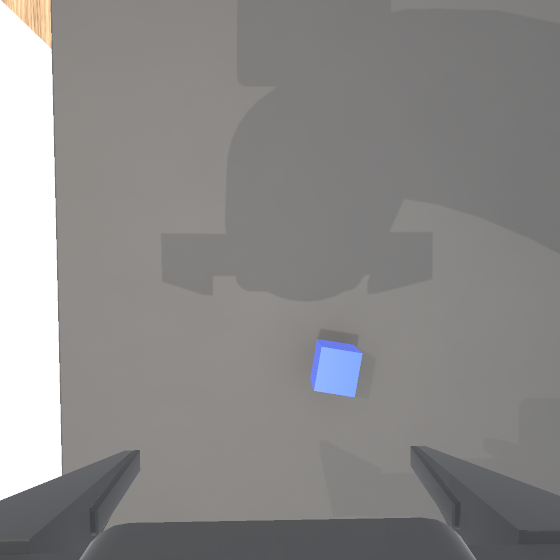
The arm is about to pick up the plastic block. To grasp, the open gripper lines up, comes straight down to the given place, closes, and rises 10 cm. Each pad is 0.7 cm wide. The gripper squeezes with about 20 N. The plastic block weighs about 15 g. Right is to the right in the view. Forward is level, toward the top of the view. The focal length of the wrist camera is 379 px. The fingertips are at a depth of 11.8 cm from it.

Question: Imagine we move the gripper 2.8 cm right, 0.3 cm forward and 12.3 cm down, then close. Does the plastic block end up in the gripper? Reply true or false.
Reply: true

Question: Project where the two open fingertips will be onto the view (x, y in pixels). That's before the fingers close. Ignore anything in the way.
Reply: [252, 354] and [384, 352]

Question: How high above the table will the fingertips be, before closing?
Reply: 1.3 cm

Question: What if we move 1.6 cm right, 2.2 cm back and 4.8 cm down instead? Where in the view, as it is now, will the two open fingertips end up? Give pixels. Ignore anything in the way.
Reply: [215, 453] and [405, 450]

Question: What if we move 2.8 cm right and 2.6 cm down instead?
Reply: [239, 424] and [459, 421]

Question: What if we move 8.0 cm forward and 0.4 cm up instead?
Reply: [131, 196] and [418, 195]
